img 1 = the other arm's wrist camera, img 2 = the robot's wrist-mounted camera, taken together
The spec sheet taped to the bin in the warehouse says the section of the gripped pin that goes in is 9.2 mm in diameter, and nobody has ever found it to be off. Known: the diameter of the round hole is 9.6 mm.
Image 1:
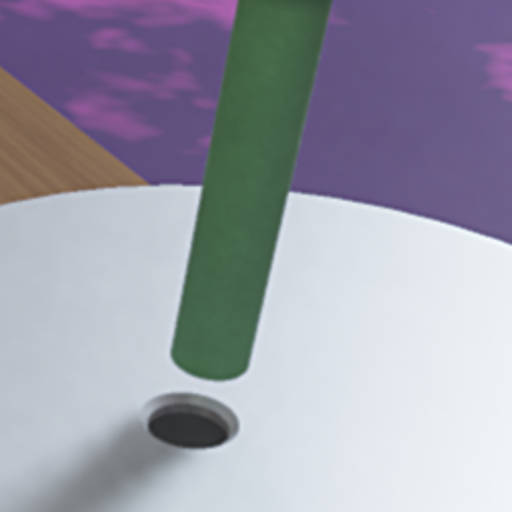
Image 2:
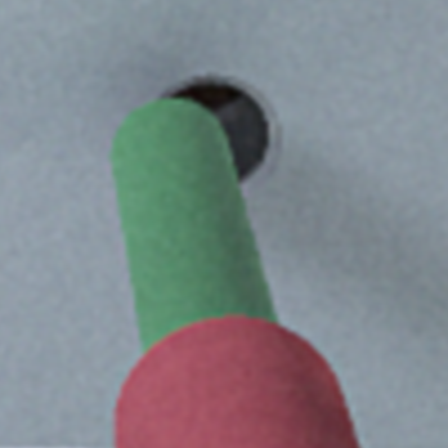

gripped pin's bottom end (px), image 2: (169, 154)
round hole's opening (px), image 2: (211, 141)
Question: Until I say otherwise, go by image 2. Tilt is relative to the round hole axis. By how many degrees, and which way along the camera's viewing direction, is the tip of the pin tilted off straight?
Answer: 1.8° away from the camera
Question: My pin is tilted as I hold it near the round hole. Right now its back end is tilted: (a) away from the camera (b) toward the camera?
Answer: b
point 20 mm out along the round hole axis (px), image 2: (225, 244)
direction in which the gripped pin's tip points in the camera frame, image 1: [-0.08, 0.77, 0.63]
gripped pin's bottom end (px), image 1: (209, 357)
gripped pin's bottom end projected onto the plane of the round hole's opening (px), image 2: (166, 123)
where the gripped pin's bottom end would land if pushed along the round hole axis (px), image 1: (202, 403)
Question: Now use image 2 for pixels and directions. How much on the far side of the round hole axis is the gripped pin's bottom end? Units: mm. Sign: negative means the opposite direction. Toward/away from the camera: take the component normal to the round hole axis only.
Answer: -2
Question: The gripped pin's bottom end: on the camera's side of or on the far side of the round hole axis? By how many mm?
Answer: camera's side, 2 mm
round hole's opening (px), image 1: (189, 420)
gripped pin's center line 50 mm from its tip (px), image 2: (234, 444)
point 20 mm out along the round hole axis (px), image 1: (213, 268)
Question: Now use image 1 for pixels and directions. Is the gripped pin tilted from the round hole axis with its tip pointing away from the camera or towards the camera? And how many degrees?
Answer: away, 2.2 deg
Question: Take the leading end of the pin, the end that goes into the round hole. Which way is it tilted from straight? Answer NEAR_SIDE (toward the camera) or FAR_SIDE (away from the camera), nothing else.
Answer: FAR_SIDE
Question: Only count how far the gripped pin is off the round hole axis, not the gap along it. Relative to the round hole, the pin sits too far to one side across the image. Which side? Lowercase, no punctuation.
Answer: right
